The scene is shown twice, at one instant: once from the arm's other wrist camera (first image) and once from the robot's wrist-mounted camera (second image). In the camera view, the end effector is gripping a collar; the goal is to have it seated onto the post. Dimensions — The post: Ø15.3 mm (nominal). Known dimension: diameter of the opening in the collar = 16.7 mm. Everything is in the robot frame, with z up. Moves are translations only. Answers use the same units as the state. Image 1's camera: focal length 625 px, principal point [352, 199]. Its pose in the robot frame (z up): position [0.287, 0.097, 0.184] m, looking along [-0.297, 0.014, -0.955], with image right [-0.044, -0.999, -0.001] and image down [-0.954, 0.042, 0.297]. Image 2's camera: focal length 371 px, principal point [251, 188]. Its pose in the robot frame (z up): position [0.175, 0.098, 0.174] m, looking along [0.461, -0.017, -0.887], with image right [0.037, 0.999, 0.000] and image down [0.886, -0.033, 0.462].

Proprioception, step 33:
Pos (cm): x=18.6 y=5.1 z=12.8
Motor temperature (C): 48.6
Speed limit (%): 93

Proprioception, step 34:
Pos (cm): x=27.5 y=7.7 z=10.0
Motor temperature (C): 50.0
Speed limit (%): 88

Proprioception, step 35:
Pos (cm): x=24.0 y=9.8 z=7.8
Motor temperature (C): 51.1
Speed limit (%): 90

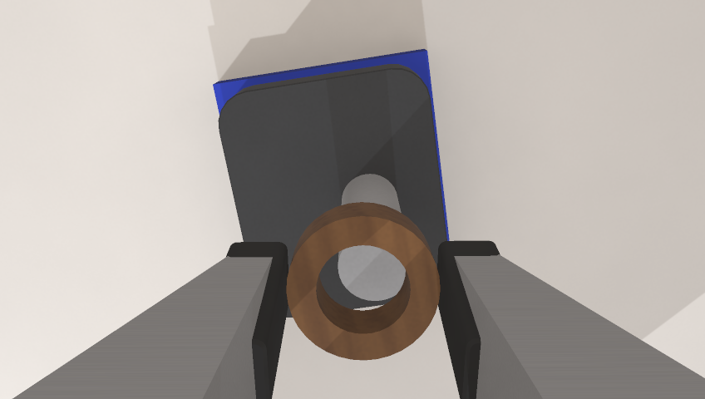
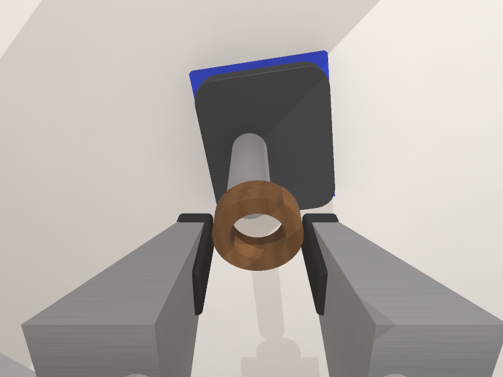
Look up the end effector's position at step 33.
x=18.6 y=5.1 z=12.8
